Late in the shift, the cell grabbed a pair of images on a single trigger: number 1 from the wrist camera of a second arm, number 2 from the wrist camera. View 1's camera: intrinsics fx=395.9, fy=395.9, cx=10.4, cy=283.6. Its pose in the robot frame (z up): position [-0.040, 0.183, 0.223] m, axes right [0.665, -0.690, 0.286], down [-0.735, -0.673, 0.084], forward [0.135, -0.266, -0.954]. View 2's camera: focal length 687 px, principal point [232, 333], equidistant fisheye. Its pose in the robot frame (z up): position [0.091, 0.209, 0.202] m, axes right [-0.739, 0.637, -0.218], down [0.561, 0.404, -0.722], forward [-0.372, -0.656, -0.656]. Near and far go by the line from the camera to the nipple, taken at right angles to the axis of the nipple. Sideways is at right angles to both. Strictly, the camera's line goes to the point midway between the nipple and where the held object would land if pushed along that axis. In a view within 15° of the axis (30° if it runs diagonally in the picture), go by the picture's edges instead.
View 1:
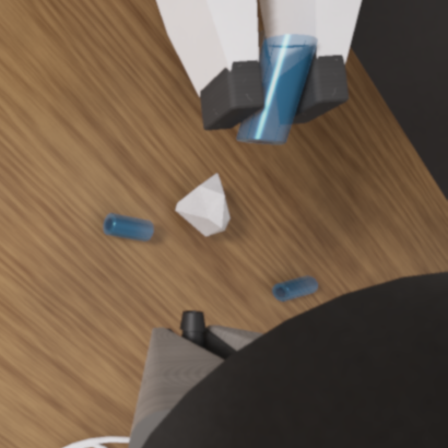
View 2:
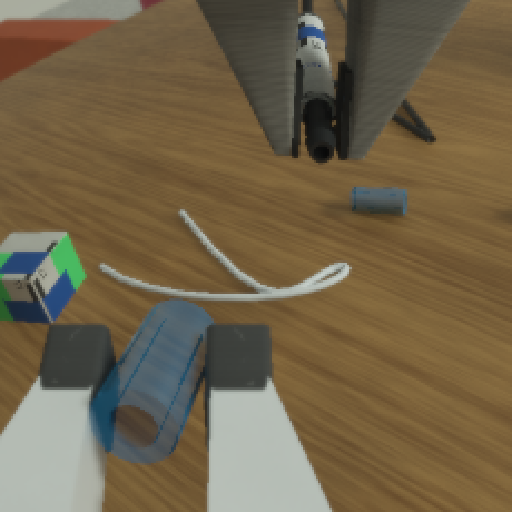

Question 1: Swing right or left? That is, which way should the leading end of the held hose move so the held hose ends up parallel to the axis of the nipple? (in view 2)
Left

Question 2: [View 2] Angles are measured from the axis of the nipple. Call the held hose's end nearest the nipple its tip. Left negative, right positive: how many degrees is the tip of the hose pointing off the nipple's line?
8°

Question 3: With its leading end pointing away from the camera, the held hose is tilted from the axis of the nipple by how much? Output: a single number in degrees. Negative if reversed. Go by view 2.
14

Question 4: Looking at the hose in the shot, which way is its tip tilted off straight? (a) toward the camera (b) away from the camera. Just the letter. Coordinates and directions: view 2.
b

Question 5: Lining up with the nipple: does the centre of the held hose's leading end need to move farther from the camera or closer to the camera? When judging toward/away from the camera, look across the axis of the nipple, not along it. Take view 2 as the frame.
Closer

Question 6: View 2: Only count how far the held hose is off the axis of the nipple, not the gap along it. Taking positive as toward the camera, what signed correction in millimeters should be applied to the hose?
+8.7 mm
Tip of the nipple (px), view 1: [192, 311]
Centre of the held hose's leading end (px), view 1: [260, 142]
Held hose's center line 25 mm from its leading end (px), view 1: [288, 45]
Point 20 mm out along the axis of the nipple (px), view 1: [193, 239]
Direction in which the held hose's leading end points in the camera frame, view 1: [-0.12, 0.94, 0.31]
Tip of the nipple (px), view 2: [321, 152]
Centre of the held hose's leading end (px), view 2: [181, 333]
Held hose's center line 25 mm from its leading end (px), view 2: [135, 422]
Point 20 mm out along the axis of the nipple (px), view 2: [326, 203]
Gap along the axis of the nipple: 48.1 mm
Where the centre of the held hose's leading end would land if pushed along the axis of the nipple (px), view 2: [206, 181]
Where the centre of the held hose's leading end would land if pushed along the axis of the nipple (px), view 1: [256, 304]

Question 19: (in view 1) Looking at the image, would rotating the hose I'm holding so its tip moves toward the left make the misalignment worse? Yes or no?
Yes

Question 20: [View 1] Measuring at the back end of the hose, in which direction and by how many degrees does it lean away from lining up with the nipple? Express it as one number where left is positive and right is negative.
-14°
